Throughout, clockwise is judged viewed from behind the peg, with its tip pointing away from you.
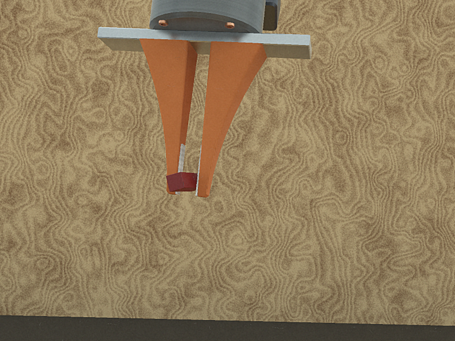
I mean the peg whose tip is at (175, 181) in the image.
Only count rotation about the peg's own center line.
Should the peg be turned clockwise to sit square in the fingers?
no
